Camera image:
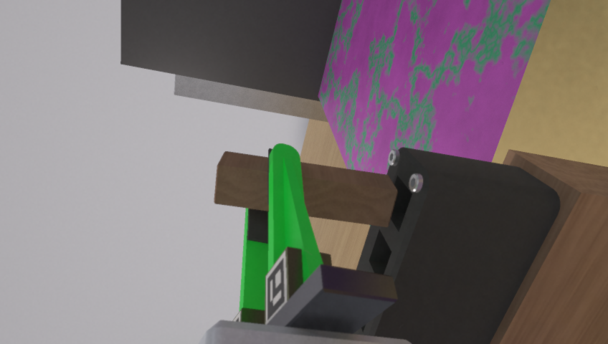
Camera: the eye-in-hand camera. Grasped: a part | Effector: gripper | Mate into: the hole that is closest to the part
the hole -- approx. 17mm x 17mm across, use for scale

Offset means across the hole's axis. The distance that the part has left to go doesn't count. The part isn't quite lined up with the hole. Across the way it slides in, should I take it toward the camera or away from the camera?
toward

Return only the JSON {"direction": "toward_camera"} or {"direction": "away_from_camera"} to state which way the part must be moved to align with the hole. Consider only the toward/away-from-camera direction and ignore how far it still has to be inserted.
{"direction": "toward_camera"}

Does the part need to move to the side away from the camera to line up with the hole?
No

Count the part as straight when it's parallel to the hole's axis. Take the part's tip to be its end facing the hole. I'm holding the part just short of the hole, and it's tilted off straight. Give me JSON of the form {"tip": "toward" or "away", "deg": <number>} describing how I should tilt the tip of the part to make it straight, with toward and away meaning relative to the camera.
{"tip": "away", "deg": 6}

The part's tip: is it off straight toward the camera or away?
Toward, by 6°.

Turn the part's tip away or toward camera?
away
